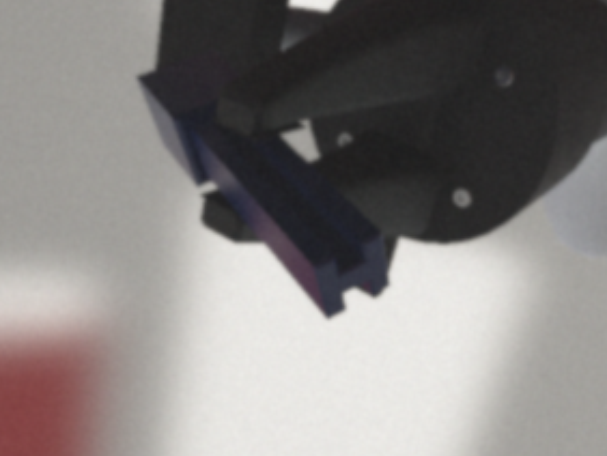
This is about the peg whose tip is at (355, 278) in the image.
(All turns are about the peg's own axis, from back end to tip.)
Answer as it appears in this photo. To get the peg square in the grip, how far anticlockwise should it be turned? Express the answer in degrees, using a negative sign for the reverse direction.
-25

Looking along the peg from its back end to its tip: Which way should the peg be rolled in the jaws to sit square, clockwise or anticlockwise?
anticlockwise
